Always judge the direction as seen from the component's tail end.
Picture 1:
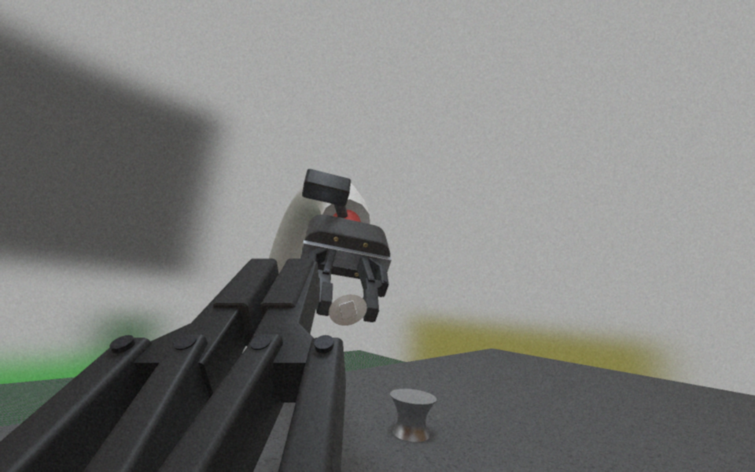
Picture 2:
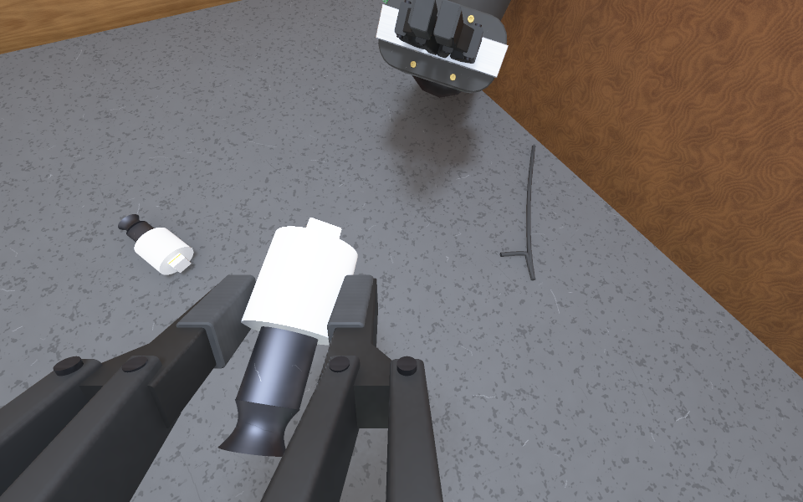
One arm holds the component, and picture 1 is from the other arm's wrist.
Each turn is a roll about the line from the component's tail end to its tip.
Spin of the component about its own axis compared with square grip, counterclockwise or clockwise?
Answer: clockwise
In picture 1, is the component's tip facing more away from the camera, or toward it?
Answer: toward
